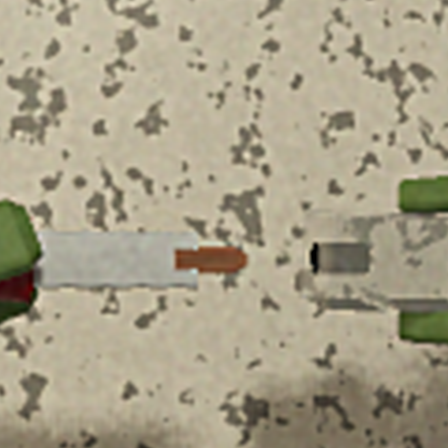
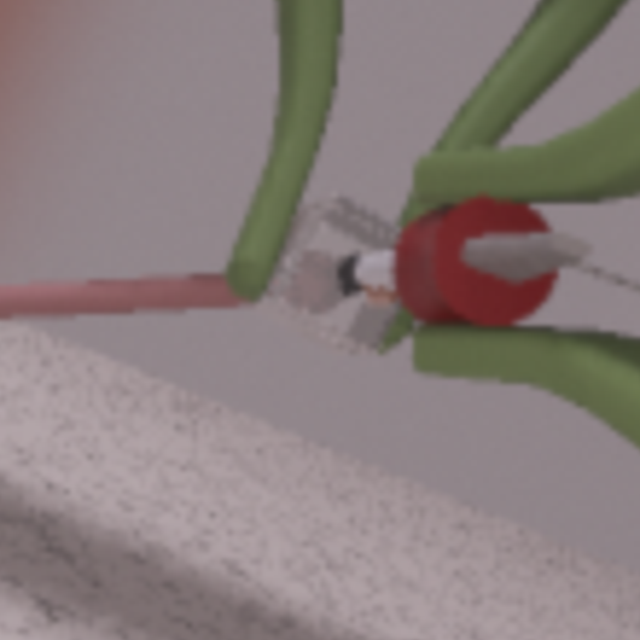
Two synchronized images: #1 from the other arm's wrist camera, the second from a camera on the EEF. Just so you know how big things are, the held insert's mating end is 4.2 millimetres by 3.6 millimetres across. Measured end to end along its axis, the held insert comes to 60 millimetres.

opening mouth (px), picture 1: (315, 257)
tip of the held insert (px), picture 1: (247, 260)
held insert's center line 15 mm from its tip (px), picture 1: (132, 260)
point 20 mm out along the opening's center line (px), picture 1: (163, 254)
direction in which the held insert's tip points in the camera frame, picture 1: [0.98, 0.00, 0.22]
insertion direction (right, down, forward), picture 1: [0.98, 0.02, 0.20]
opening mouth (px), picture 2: (357, 273)
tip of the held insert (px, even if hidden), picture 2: (374, 282)
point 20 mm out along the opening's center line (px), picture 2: (400, 264)
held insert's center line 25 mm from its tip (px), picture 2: (441, 270)
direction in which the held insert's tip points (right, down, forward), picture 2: [-0.09, 0.07, 0.99]
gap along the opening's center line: 8.7 mm
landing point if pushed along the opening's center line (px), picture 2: (356, 286)
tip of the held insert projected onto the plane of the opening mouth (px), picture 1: (312, 261)
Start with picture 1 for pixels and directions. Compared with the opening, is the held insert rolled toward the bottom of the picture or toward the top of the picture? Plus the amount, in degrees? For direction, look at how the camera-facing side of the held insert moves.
Hard to tell from this view: probably between 40.0° up and 5.0° up. A closer look or another angle would help.
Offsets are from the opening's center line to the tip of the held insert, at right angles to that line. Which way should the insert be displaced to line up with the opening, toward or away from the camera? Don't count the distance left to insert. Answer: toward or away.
toward
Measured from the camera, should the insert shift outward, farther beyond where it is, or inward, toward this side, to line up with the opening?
Inward
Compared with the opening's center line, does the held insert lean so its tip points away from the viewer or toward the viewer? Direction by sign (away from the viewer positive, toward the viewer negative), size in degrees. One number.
0.9
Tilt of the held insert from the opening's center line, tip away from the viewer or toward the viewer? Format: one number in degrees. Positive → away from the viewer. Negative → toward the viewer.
0.9
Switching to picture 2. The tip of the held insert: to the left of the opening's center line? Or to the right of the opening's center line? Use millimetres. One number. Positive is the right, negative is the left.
-0.1
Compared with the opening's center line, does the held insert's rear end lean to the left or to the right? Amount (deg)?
1.4° right
